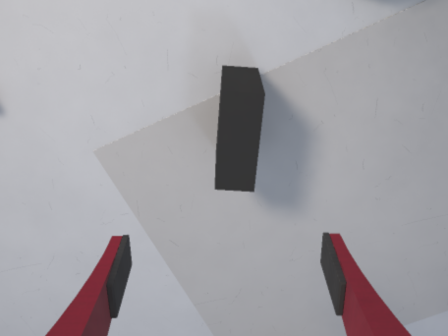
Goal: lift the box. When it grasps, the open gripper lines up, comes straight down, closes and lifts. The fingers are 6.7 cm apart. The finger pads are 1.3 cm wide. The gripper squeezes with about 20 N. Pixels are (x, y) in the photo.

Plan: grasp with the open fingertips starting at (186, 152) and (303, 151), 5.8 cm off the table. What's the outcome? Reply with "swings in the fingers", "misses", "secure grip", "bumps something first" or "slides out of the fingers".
misses
